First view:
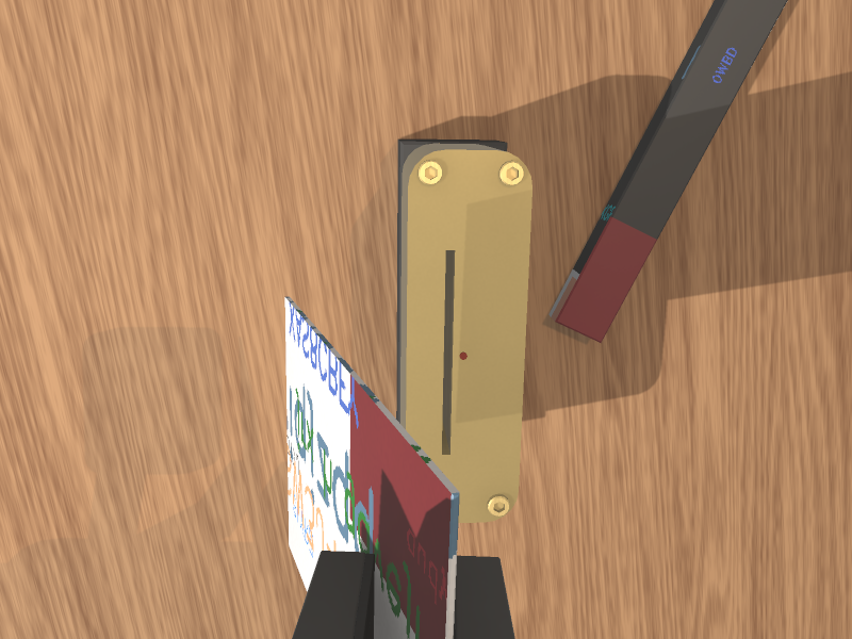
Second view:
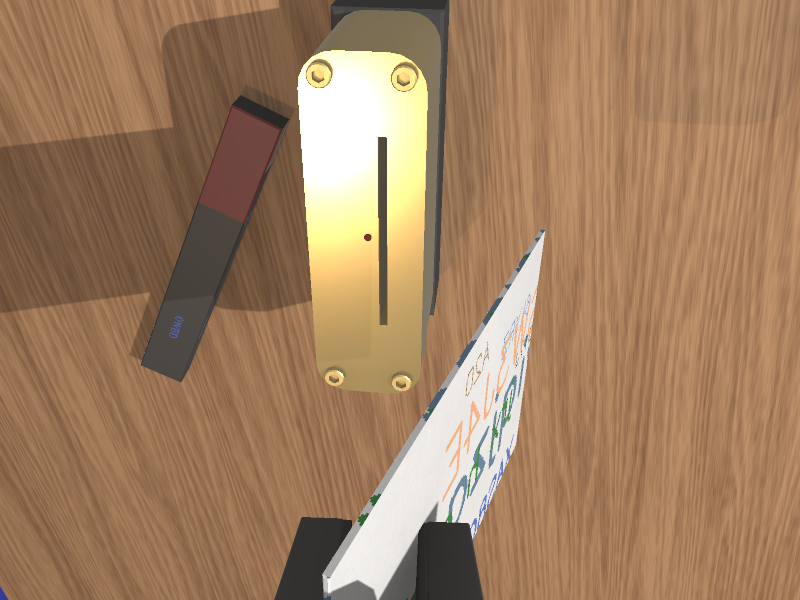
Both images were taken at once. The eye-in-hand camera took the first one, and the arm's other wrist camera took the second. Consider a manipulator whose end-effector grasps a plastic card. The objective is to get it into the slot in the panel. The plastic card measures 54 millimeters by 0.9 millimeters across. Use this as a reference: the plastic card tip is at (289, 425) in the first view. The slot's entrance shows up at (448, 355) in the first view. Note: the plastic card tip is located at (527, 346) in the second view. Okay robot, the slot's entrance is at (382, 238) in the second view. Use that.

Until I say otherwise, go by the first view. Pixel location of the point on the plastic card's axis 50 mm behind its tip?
(355, 551)

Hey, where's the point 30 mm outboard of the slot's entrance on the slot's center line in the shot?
(460, 394)

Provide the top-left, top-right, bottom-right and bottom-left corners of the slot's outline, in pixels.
(445, 250), (455, 250), (450, 454), (441, 454)

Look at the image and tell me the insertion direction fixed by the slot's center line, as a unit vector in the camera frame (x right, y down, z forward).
[-0.06, -0.25, 0.97]

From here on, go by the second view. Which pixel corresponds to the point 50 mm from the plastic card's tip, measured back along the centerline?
(440, 514)

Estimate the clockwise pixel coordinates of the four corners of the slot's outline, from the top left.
(377, 137), (386, 137), (387, 325), (379, 324)

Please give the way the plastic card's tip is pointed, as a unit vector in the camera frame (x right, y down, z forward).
[0.40, -0.48, 0.78]

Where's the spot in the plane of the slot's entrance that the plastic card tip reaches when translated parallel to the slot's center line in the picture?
(523, 243)

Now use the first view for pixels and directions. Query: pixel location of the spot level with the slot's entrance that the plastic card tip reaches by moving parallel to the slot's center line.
(306, 360)

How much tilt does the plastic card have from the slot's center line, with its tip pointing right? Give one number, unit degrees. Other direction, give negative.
-17

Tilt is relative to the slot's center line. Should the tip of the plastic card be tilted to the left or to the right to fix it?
The tip should be tilted to the right.

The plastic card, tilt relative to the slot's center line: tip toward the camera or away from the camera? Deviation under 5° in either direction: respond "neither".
neither

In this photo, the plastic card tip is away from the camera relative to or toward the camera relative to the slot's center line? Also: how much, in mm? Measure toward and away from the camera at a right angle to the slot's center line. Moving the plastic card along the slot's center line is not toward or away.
away, 0.4 mm

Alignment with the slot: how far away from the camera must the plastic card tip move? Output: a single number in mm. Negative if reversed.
-0.4

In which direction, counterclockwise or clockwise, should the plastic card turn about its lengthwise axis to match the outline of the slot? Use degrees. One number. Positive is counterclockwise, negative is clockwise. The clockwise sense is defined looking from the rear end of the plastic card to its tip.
1
